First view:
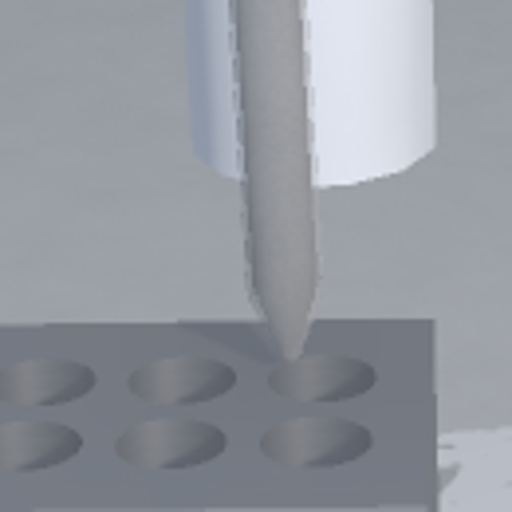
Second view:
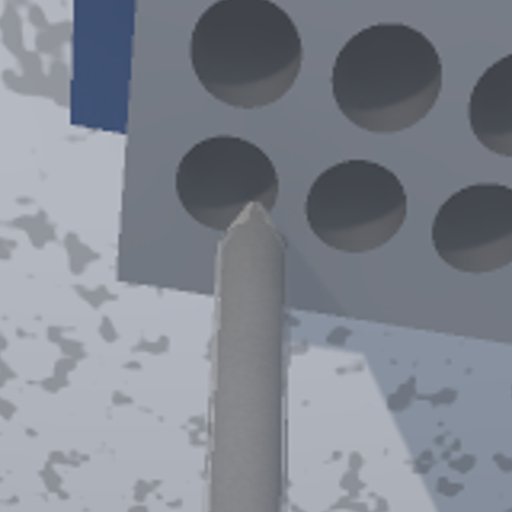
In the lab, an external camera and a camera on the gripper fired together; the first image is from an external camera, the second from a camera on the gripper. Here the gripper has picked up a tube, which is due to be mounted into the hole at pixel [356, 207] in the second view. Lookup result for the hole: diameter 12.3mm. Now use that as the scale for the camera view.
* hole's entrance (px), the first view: (181, 380)
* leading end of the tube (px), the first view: (289, 357)
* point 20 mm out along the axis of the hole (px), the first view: (172, 216)
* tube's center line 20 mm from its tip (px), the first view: (279, 187)
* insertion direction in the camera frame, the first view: [0.04, 0.89, 0.45]
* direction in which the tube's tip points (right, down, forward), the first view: [0.06, 0.93, 0.37]
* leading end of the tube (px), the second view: (255, 208)
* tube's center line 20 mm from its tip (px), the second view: (251, 327)
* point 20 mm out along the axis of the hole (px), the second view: (358, 311)
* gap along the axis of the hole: 2.2 mm
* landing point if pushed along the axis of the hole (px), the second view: (255, 198)
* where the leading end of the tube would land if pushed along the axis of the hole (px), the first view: (290, 375)
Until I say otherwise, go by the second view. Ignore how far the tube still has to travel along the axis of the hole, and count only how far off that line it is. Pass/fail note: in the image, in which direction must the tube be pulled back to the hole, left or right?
Right
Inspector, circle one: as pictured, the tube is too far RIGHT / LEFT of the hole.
Left
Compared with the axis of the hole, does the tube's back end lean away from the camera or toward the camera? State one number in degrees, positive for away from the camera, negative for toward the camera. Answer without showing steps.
5
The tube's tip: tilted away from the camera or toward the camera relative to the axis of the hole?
toward
